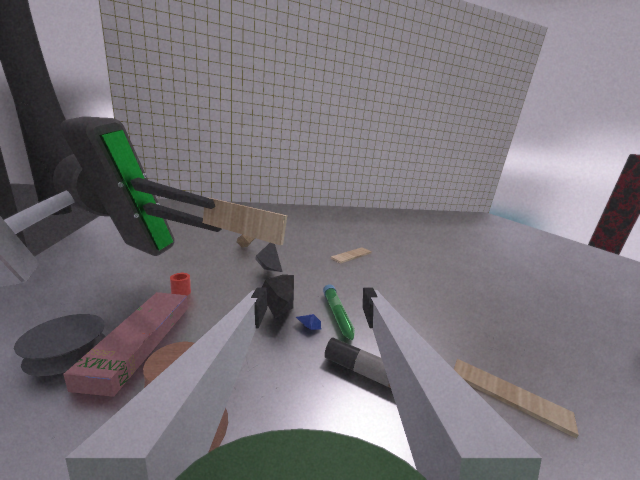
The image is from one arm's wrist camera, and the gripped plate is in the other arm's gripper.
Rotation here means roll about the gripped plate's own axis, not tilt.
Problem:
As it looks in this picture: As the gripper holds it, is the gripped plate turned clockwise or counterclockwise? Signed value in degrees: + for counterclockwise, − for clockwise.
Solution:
-28

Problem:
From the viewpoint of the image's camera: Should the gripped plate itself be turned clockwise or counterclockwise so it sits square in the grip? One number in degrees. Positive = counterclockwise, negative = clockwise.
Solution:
28
